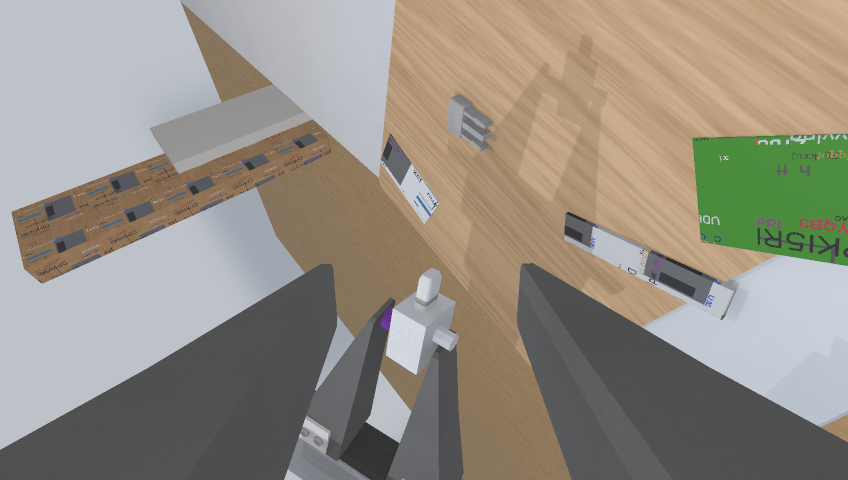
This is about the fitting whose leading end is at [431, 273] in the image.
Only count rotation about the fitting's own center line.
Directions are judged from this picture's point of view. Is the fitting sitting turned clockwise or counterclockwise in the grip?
Clockwise

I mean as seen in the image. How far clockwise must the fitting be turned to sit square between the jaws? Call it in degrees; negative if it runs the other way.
-9
